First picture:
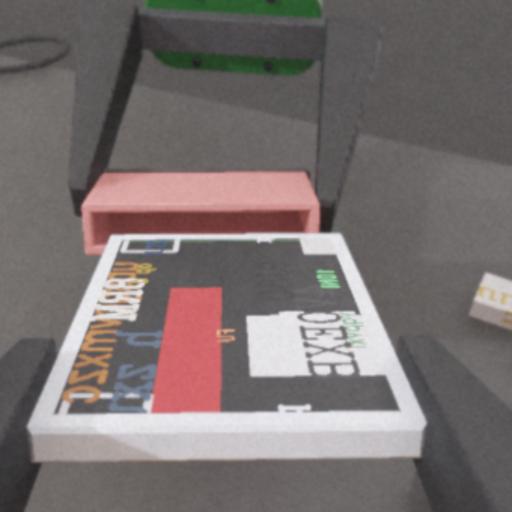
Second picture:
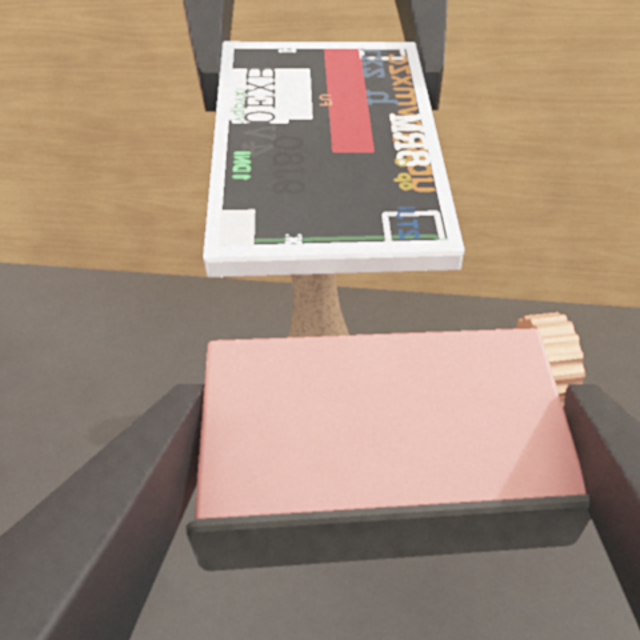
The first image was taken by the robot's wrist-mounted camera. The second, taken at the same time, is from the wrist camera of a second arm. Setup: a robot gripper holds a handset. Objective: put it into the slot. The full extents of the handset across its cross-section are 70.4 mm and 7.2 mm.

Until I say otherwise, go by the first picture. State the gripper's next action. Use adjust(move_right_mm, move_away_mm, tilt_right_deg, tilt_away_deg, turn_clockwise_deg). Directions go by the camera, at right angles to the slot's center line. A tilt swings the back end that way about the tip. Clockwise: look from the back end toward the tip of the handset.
adjust(-8.3, 4.2, 0, 0, 0)
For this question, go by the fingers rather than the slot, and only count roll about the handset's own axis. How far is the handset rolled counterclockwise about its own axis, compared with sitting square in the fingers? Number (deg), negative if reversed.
0.0
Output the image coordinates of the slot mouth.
(201, 229)
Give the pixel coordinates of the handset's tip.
(226, 244)
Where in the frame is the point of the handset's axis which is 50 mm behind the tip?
(226, 305)
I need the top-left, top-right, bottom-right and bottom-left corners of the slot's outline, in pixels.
(91, 212), (310, 211), (309, 244), (93, 246)
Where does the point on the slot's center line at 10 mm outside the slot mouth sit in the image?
(200, 237)
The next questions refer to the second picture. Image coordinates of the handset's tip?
(336, 265)
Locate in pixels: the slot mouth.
(376, 357)
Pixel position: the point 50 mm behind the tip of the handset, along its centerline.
(328, 155)
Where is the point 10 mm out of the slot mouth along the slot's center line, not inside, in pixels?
(373, 327)
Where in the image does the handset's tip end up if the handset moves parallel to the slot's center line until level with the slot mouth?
(342, 349)
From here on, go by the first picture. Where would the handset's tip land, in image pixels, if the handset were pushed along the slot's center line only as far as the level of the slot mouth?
(226, 218)
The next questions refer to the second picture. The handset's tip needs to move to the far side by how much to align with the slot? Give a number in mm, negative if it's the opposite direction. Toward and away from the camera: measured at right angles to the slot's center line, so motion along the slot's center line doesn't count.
4.4
